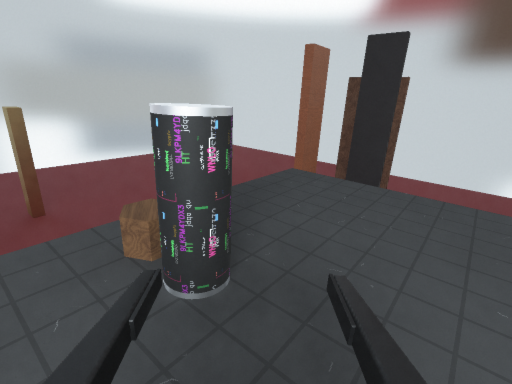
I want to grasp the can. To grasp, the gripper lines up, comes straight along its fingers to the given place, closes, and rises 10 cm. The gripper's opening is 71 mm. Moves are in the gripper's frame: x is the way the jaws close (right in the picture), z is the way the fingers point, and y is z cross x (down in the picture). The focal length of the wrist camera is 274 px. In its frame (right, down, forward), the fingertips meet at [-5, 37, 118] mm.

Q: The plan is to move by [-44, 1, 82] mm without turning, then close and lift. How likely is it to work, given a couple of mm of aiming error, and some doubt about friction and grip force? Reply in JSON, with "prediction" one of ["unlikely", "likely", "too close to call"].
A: {"prediction": "too close to call"}

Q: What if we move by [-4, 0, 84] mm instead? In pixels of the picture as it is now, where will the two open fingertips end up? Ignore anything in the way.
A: [193, 203] and [291, 207]
